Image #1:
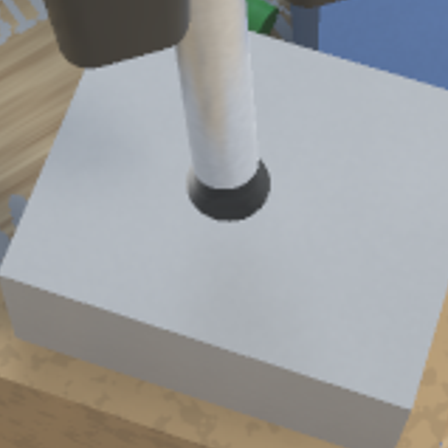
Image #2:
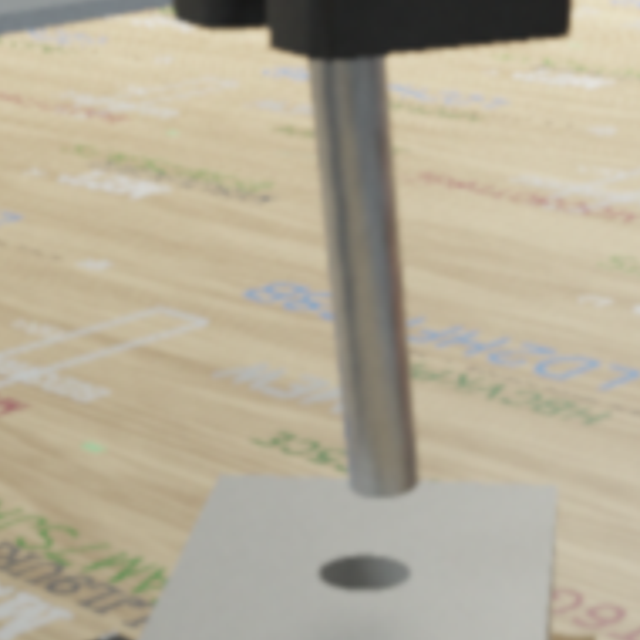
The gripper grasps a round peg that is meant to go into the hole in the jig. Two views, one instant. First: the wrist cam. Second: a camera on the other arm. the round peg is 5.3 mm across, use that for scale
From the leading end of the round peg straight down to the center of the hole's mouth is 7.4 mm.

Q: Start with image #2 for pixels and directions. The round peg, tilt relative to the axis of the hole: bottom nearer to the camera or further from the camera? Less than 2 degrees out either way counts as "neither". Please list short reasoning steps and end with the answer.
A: If it were straight, the round peg would be seen about 69° from end-on
It's seen about 63° from end-on
Its top leans 69 - 63 = 6° nearer to the camera, so its bottom points further from the camera
Answer: further
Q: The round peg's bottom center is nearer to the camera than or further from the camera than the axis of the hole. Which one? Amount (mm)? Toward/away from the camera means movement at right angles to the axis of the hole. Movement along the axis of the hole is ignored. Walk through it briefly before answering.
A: Image #2: bottom at (384, 482), hole at (364, 572)
Image #1: bottom at (225, 160), hole at (228, 183)
Let g be the gap along the axis, d the offset away from image #2's camera, and s the offset to the right in image #2
s ≈ 1.5 mm
In image #2 it looks 6.7 mm out along the axis: 0.92 g + 0.4 d = 6.7
In image #1 it looks -0.3 mm across the axis (right is positive): 0.99 d - 0.16 s = -0.3
Solving: g = 7.3 mm, d = -0.1 mm
Answer: nearer, 0.1 mm
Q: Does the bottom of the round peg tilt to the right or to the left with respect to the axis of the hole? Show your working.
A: Bottom at (384, 482)
20 mm back along its center line: (361, 224)
If it were straight, that would be at (385, 214)
The difference has a component of 24.0 px to the left
At about 14.36 px/mm, that's 24.0 / 14.36 = 1.7 mm
Its top leans asin(1.7 / 20) = 5° that way, so its bottom points to the right
Answer: right
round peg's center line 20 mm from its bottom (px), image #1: (207, 8)
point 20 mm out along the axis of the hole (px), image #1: (234, 67)
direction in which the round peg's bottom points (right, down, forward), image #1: [0.07, 0.53, 0.85]
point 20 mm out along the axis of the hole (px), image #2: (364, 316)
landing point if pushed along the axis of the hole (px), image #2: (384, 573)
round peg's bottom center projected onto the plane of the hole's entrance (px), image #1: (223, 198)
